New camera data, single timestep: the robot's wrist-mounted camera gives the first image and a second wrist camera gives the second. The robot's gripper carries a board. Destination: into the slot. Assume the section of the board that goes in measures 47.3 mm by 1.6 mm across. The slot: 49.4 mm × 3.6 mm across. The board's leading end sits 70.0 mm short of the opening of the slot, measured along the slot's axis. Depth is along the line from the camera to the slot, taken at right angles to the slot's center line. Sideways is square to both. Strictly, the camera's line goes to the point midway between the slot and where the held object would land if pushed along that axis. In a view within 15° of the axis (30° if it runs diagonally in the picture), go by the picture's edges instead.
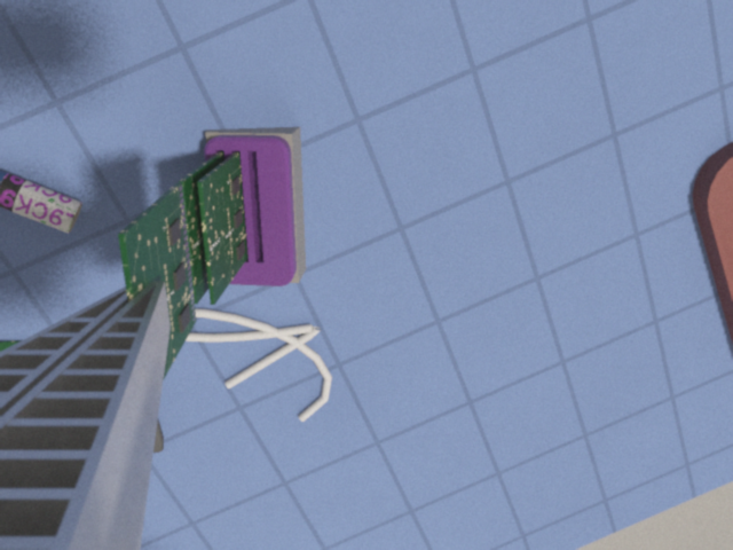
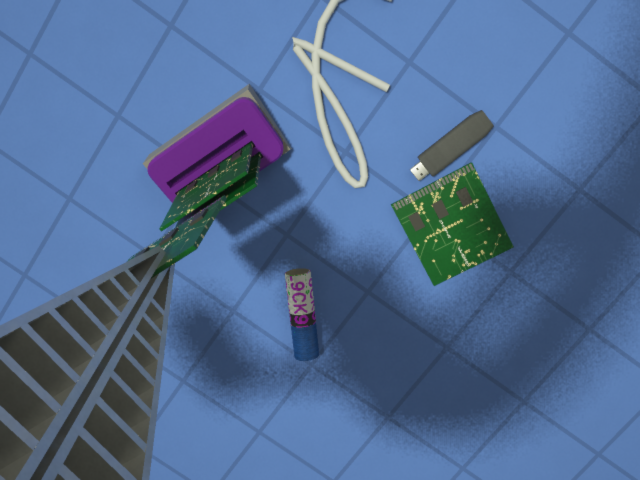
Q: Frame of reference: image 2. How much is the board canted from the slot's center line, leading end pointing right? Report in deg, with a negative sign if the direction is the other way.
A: 5

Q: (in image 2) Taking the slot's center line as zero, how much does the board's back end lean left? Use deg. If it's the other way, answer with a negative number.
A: 5

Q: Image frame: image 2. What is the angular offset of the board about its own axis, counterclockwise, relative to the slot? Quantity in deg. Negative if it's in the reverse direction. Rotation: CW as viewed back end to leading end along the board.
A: 0

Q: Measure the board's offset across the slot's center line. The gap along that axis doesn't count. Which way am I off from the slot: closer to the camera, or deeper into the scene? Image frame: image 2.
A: Deeper into the scene.

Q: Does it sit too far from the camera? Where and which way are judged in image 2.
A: Yes.
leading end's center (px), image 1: [187, 254]
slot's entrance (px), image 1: [256, 208]
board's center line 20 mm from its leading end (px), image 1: [169, 277]
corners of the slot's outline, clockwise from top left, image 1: [247, 150], [256, 151], [263, 262], [255, 262]
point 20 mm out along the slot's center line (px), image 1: [243, 223]
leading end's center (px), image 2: [177, 228]
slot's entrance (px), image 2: [206, 159]
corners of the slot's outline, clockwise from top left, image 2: [166, 182], [243, 129], [248, 135], [170, 188]
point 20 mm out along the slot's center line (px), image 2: [200, 171]
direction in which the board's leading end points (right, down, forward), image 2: [0.00, -0.37, 0.93]
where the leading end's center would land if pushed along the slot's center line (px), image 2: [202, 173]
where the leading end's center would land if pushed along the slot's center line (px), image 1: [244, 194]

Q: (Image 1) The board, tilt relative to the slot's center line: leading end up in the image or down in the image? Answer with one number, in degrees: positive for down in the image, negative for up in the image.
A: 2

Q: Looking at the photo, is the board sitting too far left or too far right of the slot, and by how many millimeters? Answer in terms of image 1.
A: Too far left, 4 mm

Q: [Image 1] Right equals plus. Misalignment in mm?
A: -4 mm
